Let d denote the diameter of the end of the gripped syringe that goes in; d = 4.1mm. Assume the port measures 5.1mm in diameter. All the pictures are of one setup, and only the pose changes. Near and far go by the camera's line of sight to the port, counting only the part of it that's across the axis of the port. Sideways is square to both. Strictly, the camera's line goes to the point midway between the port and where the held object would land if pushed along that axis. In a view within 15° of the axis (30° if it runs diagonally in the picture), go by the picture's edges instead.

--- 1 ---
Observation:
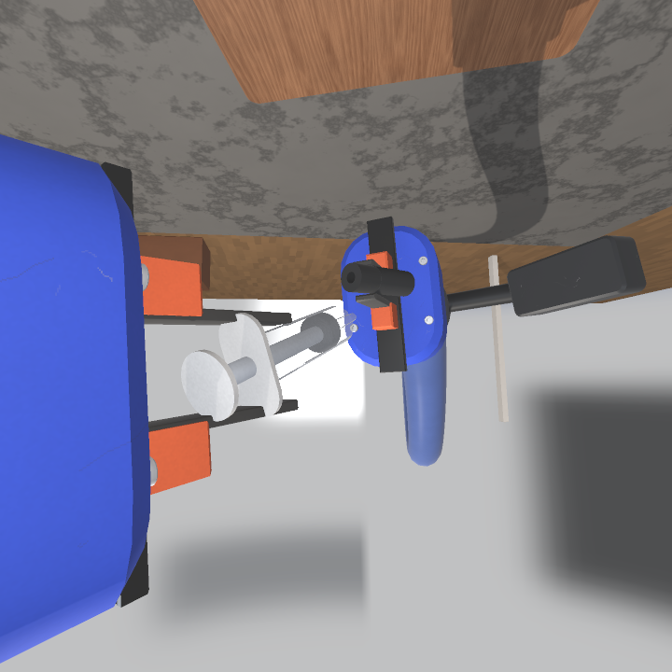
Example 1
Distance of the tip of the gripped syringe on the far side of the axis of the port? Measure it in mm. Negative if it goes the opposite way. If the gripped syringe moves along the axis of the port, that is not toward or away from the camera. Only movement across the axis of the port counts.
-5.4

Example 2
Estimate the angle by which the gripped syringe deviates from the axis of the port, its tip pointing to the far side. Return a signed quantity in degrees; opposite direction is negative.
19
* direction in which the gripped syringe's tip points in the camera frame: [0.50, -0.24, 0.83]
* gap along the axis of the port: 2.4 mm

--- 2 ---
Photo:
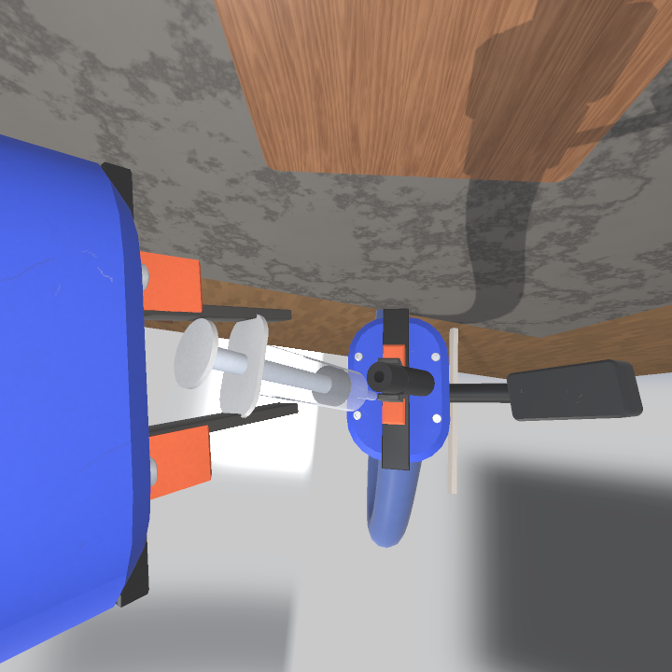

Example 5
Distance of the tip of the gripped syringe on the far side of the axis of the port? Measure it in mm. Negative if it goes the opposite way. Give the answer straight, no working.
-0.8

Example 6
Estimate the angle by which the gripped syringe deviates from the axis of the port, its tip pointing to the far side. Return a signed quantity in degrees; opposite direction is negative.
0
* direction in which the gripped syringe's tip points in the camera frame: [0.66, 0.26, 0.71]
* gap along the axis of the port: 3.6 mm

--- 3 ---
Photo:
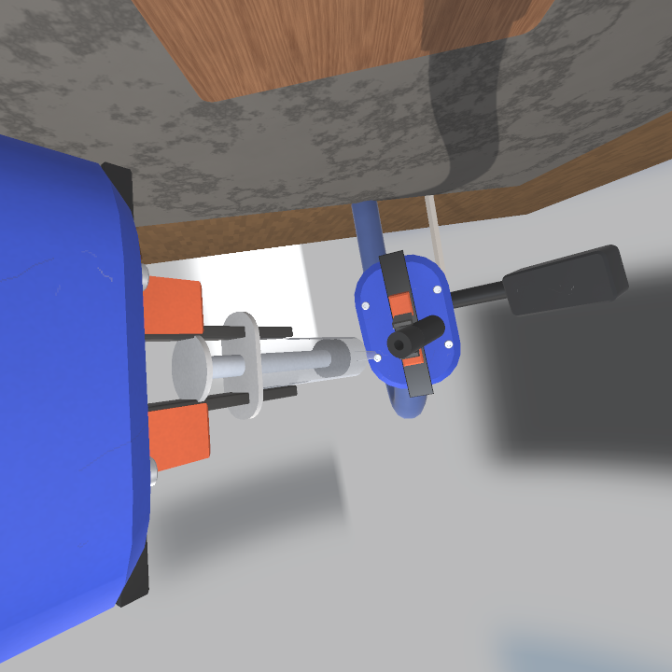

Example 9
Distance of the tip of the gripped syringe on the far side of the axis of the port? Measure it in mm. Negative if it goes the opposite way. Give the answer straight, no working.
-2.0
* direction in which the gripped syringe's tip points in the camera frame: [0.67, 0.00, 0.74]
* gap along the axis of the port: 22.8 mm

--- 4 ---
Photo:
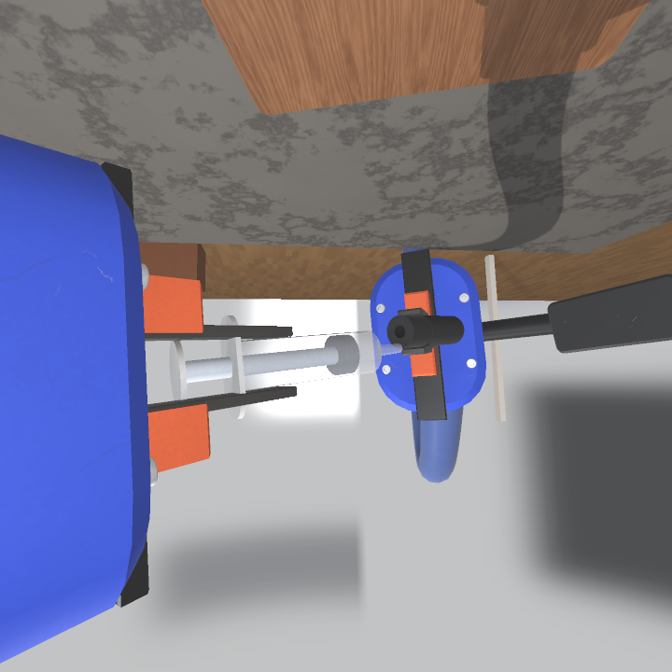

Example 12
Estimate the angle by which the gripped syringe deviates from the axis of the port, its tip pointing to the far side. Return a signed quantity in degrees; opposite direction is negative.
-12
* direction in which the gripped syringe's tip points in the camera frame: [0.86, -0.06, 0.51]
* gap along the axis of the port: 0.7 mm

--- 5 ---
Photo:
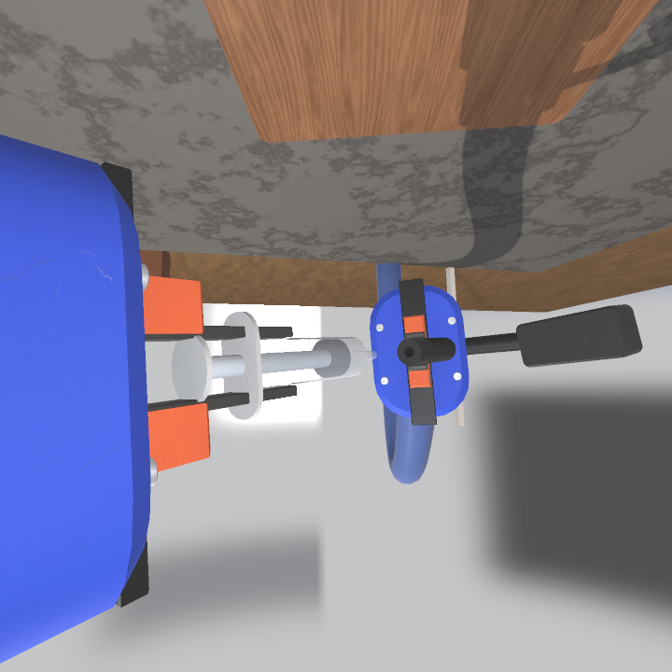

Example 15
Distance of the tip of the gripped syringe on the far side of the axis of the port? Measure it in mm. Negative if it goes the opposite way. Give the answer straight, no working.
0.0

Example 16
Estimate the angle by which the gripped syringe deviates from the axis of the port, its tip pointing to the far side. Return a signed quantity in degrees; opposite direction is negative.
0
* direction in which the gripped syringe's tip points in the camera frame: [0.67, 0.00, 0.74]
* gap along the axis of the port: 28.2 mm

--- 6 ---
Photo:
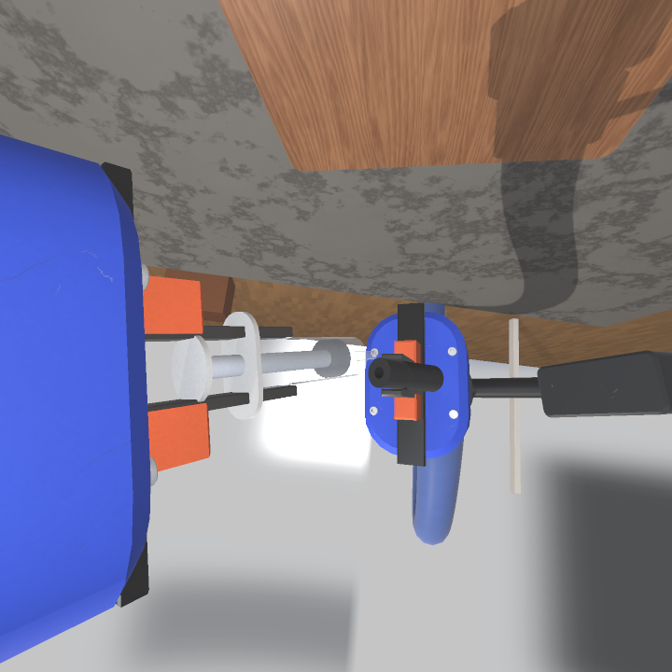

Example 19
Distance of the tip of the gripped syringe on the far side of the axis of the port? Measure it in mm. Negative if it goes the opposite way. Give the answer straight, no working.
-0.9

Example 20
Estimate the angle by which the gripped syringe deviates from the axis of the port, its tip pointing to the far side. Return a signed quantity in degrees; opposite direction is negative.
9
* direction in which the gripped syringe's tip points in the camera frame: [0.67, 0.00, 0.74]
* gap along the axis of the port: 5.4 mm

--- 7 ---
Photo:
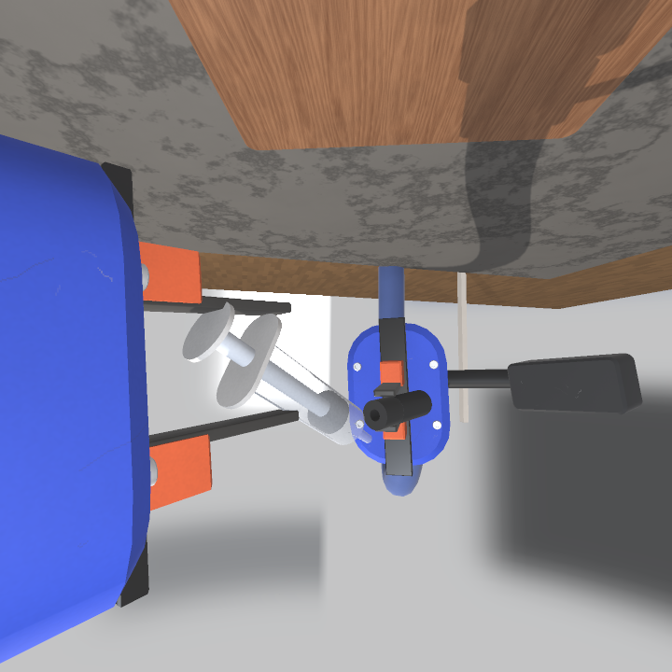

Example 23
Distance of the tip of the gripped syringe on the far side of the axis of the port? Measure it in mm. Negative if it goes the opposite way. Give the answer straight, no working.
-2.3
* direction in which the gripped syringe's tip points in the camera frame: [0.59, 0.53, 0.60]
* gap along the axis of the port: 11.3 mm

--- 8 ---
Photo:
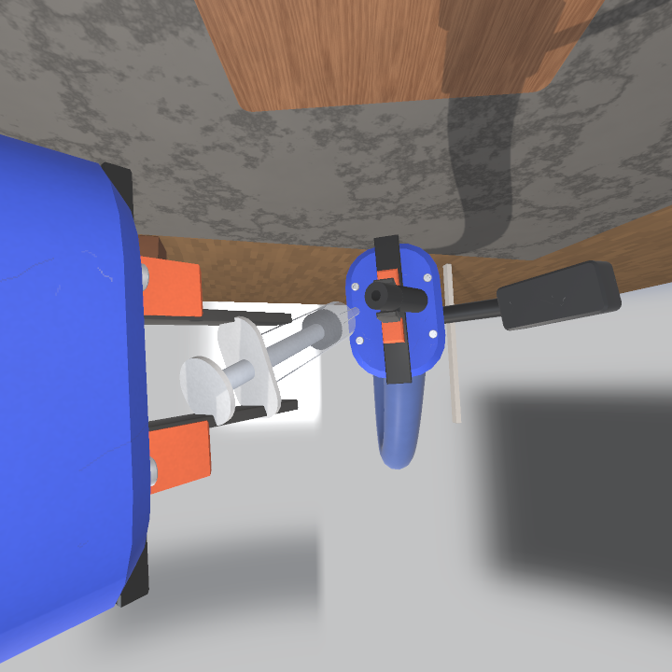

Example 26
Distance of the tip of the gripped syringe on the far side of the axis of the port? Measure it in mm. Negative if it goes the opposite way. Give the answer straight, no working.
-2.2

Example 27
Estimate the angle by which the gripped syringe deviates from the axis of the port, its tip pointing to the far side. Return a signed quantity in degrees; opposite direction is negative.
11
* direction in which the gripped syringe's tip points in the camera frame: [0.53, -0.29, 0.80]
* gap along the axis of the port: 16.1 mm
